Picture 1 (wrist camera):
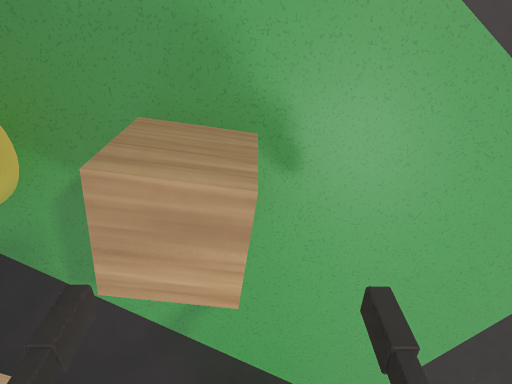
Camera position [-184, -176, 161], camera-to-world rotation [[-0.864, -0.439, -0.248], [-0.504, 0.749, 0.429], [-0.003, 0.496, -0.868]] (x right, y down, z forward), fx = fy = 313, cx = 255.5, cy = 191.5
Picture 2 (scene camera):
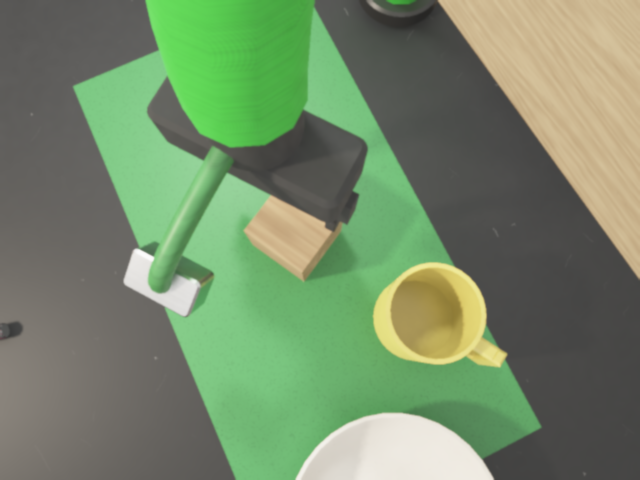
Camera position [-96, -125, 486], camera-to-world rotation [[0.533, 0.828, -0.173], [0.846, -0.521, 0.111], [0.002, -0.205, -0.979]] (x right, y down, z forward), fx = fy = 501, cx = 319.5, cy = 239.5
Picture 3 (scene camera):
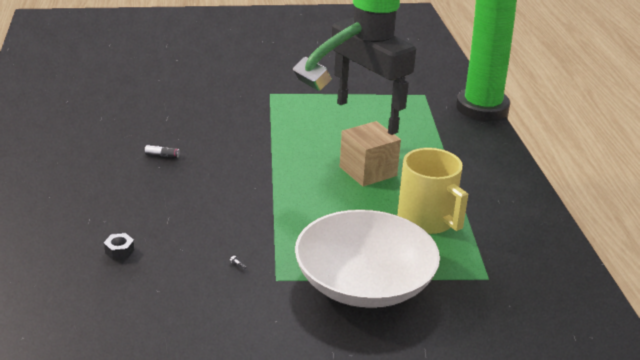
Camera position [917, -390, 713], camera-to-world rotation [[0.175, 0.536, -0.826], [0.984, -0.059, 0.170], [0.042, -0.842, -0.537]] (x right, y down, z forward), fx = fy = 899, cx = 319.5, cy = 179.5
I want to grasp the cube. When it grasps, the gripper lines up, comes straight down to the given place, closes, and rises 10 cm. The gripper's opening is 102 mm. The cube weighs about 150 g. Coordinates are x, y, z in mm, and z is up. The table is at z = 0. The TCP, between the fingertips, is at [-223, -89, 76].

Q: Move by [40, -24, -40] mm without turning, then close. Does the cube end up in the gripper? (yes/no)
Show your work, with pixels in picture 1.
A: Open fingertips: [62, 157] and [299, 158]
Their height above the table: 36 mm
Way in: clear.
The fingers overlap it by 26 mm from their tips.
Width at the pads: 63 mm
Once gripped, the pads press on it head-on.
Weight: about 150 g
Center of mass: [185, 206], 29 mm horizontally from the middle of where it's gripped
The pads can hold that.
Answer: yes
